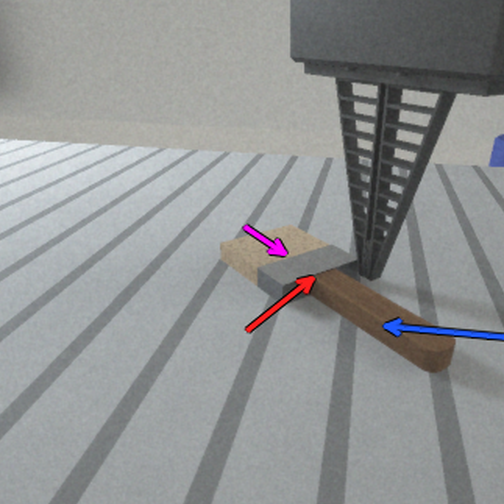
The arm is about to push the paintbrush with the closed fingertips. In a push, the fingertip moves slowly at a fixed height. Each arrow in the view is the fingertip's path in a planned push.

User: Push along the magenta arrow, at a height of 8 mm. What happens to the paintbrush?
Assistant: It slides along with almost no turn.

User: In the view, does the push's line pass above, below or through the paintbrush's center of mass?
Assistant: Through it

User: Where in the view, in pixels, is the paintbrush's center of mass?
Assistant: (313, 275)

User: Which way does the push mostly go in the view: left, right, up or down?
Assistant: right

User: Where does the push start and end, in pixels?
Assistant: From (246, 227) to (283, 253)
